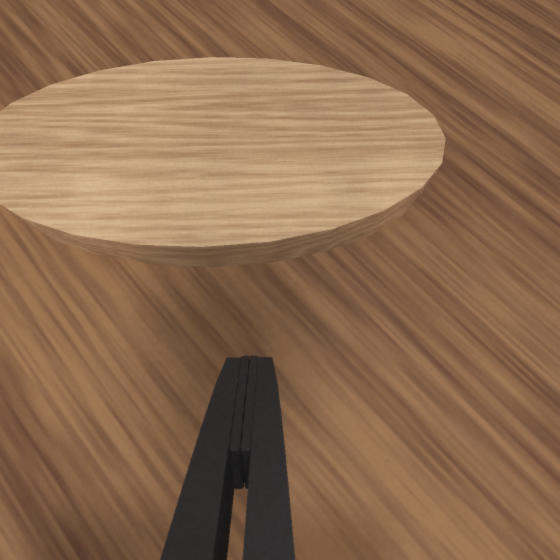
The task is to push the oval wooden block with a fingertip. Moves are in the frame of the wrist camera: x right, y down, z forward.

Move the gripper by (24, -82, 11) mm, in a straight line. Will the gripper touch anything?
Yes.

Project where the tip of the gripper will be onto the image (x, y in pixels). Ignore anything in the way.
(323, 127)
